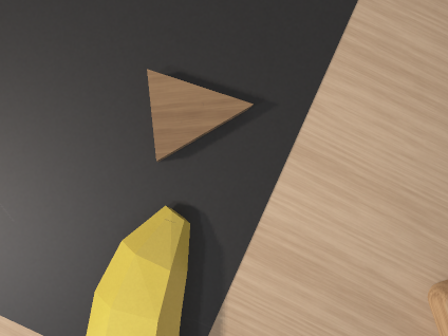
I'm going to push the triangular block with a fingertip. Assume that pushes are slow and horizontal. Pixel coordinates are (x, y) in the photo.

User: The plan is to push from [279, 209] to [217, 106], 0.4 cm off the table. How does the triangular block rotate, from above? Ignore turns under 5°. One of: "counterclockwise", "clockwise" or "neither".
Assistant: counterclockwise

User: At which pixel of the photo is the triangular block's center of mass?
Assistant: [185, 113]
